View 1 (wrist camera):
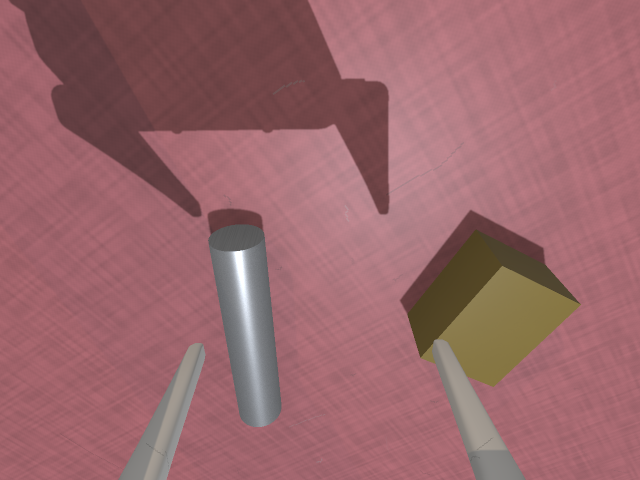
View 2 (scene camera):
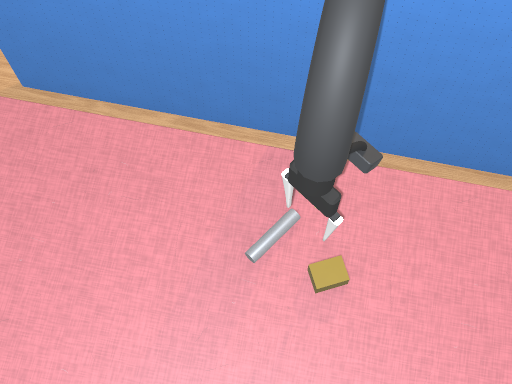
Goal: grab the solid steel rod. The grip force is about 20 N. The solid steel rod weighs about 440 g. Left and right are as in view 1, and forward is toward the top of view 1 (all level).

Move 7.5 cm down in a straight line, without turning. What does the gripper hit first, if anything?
The solid steel rod
